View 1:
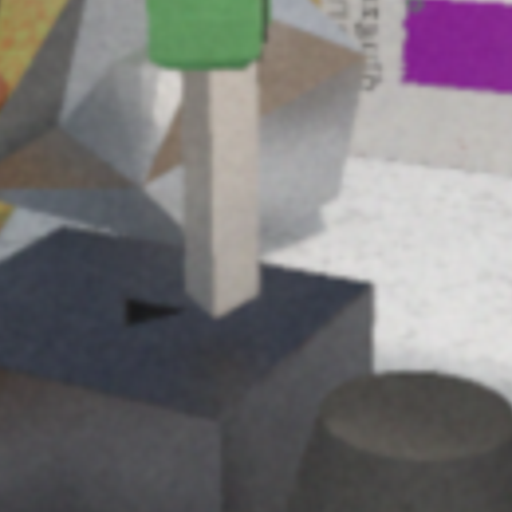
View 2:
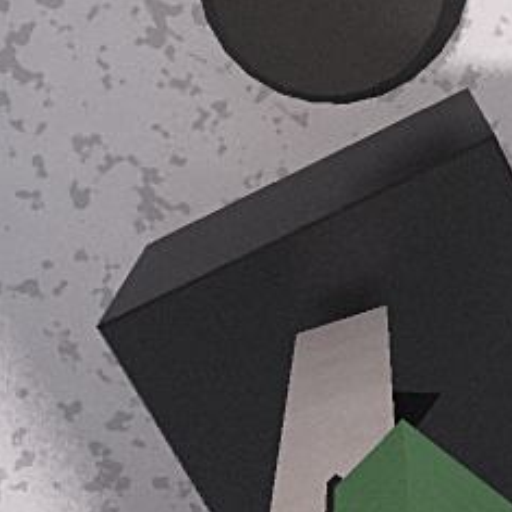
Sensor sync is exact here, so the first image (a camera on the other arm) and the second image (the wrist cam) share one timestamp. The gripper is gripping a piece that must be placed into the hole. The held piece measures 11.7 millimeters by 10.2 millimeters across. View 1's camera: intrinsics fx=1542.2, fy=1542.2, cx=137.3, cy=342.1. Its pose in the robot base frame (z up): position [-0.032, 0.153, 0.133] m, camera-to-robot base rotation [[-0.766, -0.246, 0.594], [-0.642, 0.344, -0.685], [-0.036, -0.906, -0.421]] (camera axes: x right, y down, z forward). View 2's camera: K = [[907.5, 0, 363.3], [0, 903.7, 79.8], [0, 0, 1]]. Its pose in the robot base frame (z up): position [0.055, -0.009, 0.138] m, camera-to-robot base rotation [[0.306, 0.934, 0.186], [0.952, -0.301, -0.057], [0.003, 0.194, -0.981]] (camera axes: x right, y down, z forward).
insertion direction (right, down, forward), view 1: [0.04, 0.91, 0.42]
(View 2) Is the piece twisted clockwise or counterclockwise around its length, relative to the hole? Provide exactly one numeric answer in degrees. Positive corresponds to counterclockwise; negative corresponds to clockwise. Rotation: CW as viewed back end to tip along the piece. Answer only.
22
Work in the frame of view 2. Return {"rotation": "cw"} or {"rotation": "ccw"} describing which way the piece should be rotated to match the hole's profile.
{"rotation": "cw"}
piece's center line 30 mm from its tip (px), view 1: [216, 122]
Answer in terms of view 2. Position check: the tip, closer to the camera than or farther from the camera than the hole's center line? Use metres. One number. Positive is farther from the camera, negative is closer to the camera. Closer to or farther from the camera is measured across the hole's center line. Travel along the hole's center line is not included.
-0.0132
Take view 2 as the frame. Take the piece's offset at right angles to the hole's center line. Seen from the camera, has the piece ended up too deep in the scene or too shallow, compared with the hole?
Too shallow
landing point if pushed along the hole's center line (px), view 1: [219, 328]
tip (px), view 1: [219, 303]
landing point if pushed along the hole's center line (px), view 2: [350, 325]
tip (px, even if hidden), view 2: [350, 341]
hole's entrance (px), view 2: [393, 417]
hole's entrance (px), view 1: [147, 310]
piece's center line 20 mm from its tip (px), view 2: [348, 434]
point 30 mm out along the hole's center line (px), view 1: [141, 137]
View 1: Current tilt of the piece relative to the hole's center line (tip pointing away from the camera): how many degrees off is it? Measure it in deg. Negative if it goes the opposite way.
0
